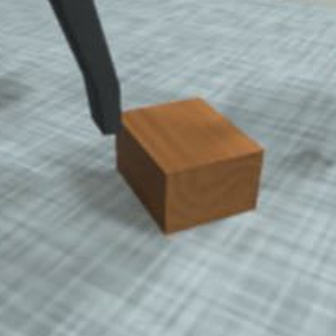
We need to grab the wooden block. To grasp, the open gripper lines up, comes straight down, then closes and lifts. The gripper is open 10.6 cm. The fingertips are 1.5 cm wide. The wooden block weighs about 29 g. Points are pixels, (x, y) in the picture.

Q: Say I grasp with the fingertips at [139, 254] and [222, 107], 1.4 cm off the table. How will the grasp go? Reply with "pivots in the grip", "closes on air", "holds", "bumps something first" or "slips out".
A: holds
